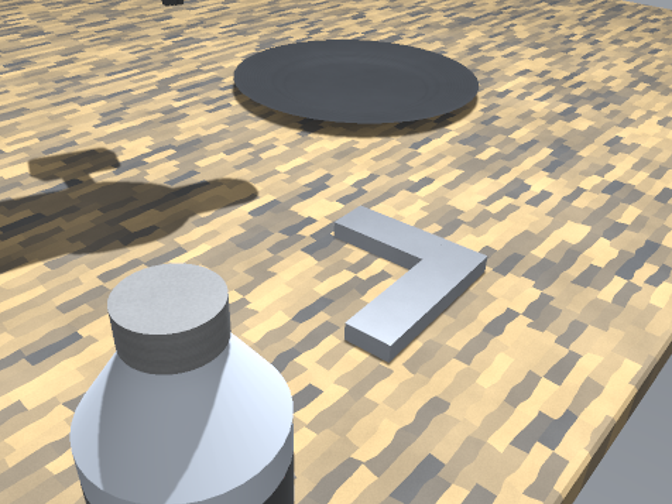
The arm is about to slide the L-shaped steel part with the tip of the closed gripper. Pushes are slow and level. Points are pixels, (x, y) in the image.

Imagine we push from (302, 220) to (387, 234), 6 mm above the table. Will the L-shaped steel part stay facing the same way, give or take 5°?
No
